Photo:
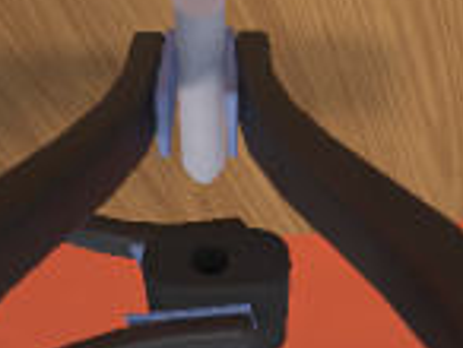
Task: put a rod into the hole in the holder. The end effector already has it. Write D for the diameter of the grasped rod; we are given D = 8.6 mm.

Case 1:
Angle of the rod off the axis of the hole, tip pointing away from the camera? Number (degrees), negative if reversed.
8
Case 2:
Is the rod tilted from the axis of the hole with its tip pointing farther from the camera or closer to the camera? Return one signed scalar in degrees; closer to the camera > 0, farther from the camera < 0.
-8
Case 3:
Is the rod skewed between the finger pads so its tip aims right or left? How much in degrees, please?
1° left
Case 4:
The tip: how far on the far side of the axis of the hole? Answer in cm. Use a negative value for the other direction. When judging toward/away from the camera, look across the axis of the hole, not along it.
0.3
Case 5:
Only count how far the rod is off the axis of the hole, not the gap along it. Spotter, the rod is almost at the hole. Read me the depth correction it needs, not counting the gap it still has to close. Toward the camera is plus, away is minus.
+3 mm
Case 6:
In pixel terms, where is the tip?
(204, 174)
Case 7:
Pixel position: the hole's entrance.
(209, 260)
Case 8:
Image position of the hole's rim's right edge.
(228, 259)
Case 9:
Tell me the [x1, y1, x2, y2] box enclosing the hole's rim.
[189, 244, 228, 275]
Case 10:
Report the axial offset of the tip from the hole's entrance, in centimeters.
2.8
